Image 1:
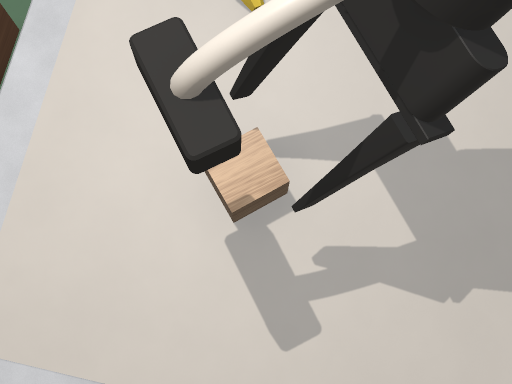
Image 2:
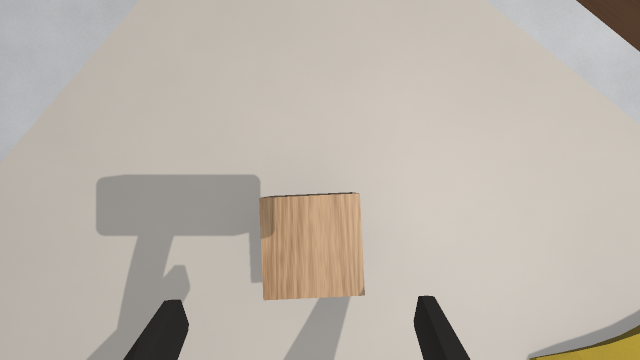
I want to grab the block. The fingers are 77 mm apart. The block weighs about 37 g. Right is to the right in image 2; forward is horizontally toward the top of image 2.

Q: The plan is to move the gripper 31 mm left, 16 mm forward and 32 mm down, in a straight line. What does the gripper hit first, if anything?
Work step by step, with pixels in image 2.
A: Path of the gripper's tip: [300, 310] to [234, 243]
Height above the table: 61 mm to 29 mm
After 37 mm, a finger hits the block at [339, 265].
Answer: The block

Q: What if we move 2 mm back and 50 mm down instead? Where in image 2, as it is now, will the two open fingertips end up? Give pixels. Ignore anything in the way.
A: [229, 276] and [384, 273]

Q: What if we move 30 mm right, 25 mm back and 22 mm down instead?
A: [283, 354] and [474, 350]

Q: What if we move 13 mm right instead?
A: [223, 312] and [453, 309]

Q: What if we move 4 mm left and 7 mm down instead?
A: [181, 303] and [396, 300]
